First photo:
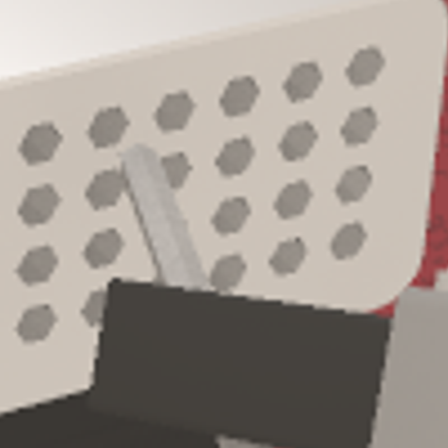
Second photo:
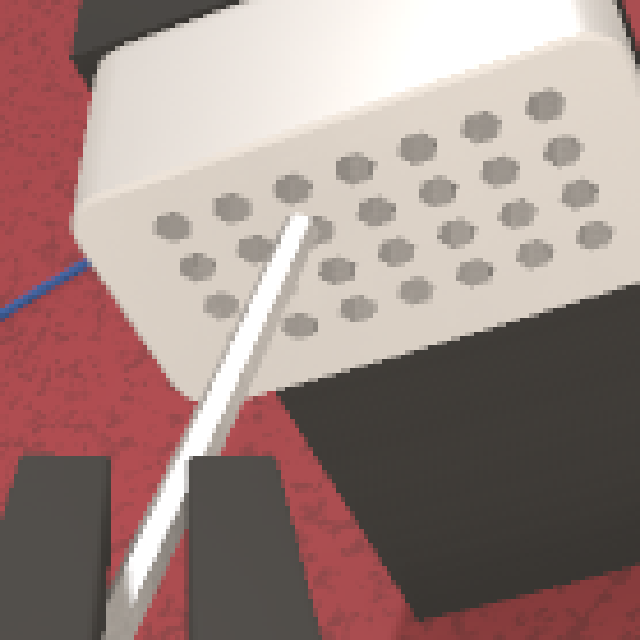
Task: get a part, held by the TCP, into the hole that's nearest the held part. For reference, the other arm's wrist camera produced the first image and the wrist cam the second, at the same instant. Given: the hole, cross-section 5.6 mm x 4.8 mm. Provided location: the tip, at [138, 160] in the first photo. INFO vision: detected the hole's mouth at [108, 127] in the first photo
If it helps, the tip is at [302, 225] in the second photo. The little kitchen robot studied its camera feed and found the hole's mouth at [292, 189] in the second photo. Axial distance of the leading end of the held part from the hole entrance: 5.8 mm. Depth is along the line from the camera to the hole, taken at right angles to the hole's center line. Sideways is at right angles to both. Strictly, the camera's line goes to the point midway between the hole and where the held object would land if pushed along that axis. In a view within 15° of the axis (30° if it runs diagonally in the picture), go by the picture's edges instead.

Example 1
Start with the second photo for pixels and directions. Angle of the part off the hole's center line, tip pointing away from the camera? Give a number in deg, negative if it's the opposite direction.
-5.7

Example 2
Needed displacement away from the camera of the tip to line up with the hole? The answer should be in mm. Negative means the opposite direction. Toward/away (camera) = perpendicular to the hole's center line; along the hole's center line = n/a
-1.1

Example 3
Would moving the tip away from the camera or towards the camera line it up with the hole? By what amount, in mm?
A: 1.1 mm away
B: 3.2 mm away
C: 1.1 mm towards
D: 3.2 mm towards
C

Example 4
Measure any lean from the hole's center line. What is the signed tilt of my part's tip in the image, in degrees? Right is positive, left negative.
18.9°

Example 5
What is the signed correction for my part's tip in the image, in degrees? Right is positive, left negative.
-18.9°
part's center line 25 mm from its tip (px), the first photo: [179, 270]
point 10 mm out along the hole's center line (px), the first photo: [152, 167]
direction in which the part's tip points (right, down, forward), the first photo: [-0.14, -0.56, 0.82]
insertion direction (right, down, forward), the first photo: [-0.47, -0.53, 0.71]
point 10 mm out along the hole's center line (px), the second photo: [293, 240]
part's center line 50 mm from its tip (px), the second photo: [153, 545]
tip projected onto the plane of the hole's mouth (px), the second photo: [302, 195]
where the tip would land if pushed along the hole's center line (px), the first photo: [112, 138]
